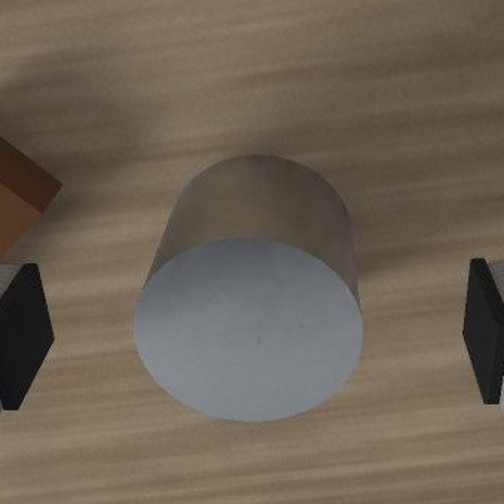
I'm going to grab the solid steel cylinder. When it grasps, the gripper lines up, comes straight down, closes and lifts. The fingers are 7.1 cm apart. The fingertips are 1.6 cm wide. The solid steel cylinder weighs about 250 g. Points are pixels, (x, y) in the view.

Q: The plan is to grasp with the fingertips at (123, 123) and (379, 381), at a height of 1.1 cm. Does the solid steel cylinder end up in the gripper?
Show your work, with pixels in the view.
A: Way in: clear.
The fingers overlap it by 1.9 cm from their tips.
Width at the pads: 3.6 cm
Once gripped, the pads press on it head-on.
Weight: about 250 g
Center of mass: (255, 282), 0.2 cm horizontally from the middle of where it's gripped
The pads can hold that.
Answer: Yes
